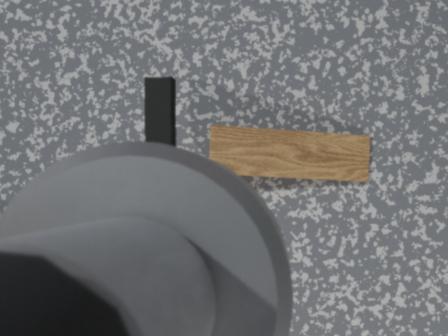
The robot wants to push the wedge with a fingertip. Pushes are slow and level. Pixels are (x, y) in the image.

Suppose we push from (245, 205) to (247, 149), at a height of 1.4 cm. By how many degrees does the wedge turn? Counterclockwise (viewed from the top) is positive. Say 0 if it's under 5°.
-20

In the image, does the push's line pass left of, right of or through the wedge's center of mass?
Left of it
